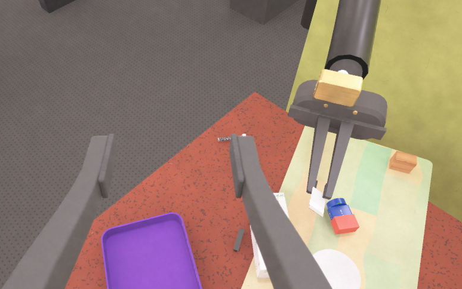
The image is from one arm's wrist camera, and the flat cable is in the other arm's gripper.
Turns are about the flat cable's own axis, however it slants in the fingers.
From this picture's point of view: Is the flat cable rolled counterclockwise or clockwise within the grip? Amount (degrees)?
Clockwise, 32 degrees
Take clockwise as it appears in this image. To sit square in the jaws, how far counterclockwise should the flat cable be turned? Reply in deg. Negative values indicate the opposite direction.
32
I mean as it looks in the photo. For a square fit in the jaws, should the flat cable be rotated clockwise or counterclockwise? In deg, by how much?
Counterclockwise, 32 degrees
